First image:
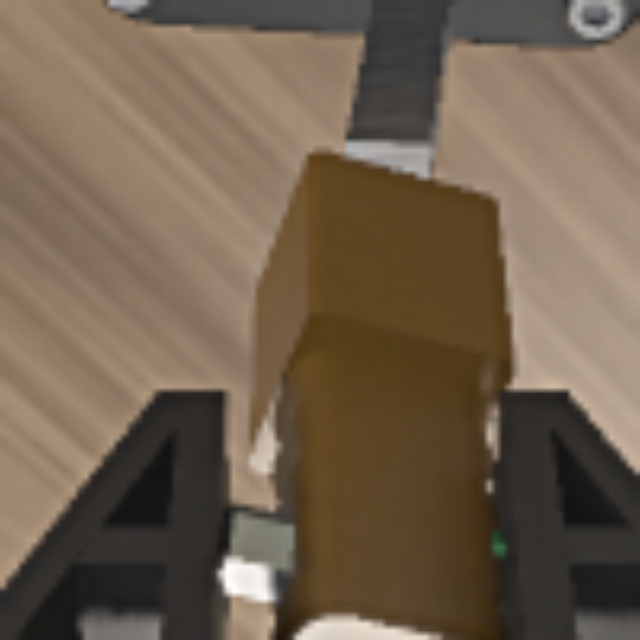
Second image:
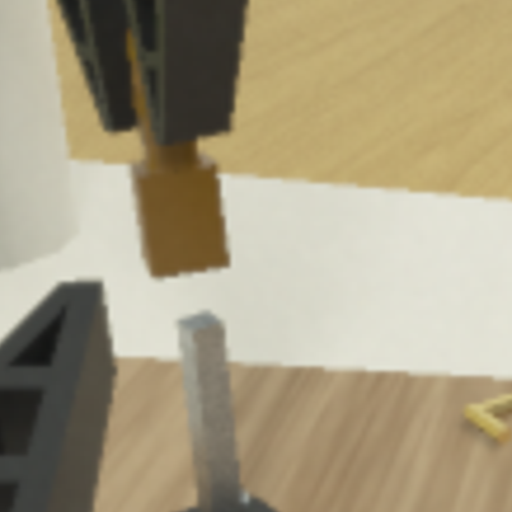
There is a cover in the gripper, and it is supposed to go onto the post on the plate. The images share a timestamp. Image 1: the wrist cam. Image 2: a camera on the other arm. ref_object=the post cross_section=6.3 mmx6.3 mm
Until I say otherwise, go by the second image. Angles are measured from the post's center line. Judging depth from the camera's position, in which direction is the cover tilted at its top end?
Away from the camera's position
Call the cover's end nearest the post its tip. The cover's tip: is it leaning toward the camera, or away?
toward
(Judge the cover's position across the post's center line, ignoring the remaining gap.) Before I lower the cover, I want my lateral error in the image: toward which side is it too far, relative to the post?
The left.
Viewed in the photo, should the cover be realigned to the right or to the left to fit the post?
Right
